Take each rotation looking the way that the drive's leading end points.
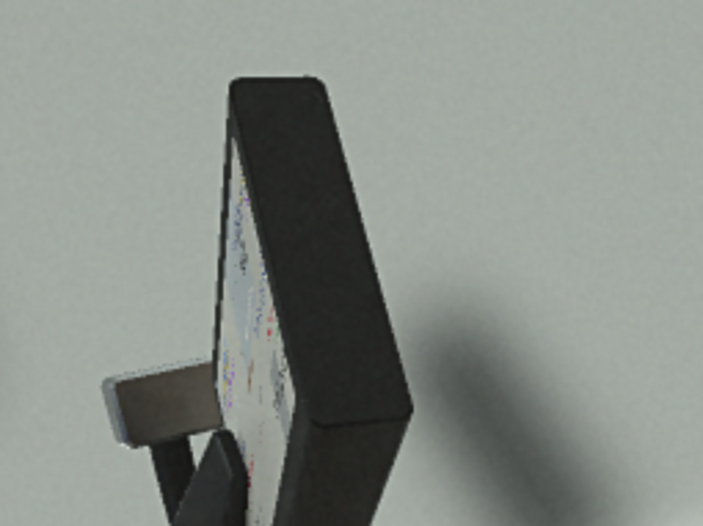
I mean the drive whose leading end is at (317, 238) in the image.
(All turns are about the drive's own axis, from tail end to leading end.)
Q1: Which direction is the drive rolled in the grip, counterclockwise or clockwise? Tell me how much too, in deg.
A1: Counterclockwise, 8 degrees
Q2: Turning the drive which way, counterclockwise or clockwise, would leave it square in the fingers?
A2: Clockwise
